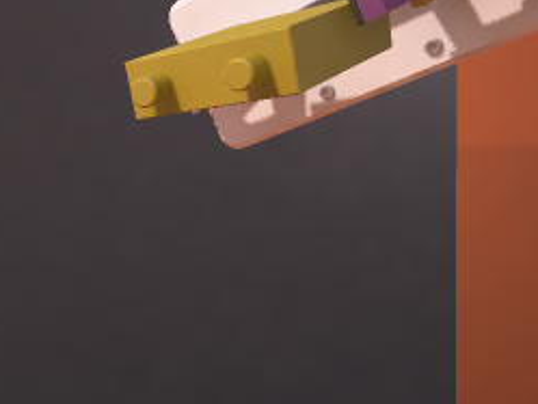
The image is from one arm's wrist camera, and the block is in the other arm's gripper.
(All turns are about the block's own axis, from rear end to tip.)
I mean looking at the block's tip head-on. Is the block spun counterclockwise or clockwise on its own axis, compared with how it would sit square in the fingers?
clockwise
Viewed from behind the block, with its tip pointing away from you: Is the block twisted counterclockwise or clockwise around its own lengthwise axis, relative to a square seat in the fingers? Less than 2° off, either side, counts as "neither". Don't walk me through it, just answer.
counterclockwise
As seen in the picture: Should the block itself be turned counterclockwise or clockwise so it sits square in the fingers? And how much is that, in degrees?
counterclockwise, 14°
